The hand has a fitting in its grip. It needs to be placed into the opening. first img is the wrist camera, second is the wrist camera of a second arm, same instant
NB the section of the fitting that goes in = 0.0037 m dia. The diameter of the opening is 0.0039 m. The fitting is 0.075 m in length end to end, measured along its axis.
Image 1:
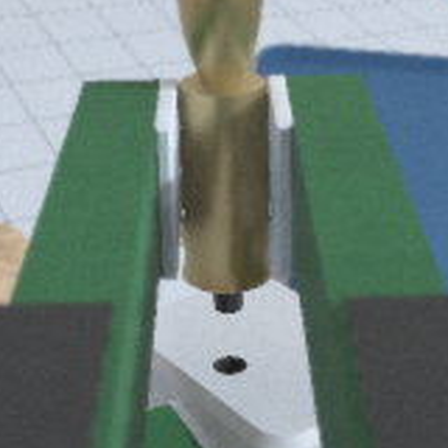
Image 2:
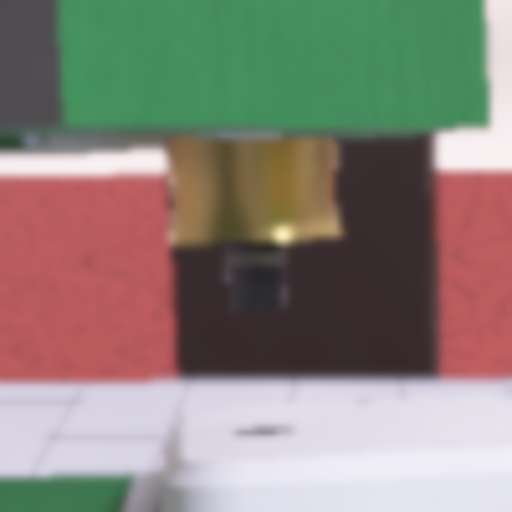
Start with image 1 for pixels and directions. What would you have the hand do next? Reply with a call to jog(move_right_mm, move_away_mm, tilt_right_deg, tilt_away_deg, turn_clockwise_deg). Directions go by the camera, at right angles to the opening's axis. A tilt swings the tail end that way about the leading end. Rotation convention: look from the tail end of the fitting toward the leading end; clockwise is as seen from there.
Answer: jog(0.0, 0.0, 0, 0, 0)
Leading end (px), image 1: (228, 306)
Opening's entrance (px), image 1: (229, 365)
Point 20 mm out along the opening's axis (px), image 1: (226, 217)
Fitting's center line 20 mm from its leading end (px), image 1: (224, 155)
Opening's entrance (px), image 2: (264, 431)
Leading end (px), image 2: (258, 310)
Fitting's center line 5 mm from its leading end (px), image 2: (254, 234)
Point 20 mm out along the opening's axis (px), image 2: (249, 129)
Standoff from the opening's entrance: 8.0 mm
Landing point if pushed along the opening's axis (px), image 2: (264, 431)
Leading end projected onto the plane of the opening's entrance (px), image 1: (229, 365)
